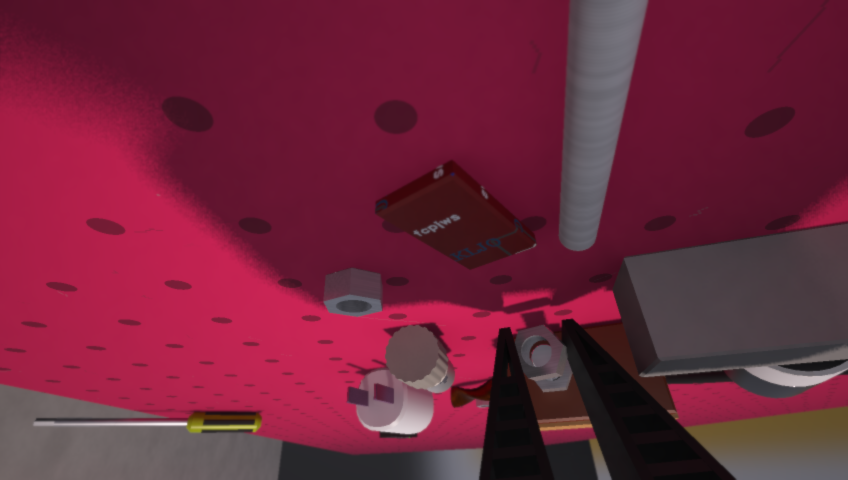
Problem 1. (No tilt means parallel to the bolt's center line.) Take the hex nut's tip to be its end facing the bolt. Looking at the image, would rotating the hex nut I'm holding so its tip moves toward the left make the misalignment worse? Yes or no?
No

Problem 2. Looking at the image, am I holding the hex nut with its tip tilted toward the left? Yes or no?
No
